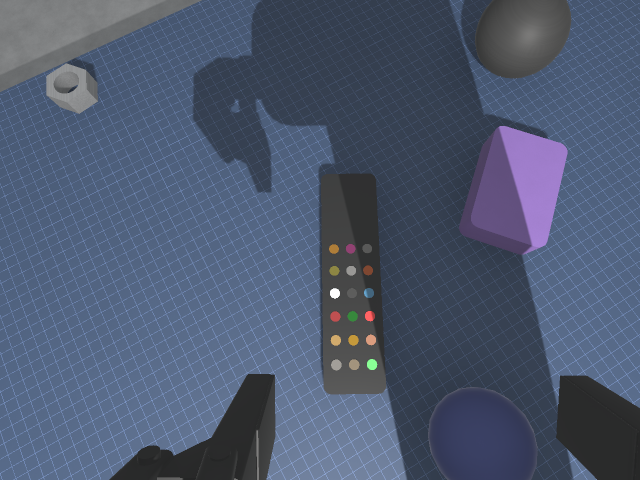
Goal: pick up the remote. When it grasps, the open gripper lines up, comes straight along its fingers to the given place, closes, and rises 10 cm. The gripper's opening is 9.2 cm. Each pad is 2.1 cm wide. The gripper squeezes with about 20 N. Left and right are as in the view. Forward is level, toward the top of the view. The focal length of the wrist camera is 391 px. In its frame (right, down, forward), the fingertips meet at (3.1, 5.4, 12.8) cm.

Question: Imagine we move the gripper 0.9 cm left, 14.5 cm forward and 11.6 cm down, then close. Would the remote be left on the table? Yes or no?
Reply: Yes

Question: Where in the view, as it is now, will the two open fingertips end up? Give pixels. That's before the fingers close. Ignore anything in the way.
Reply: (287, 157) and (417, 157)

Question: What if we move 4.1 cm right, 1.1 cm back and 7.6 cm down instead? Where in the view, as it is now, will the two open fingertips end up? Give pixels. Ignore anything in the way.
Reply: (372, 403) and (554, 404)

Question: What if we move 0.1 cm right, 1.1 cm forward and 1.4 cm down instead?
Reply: (282, 367) and (532, 368)
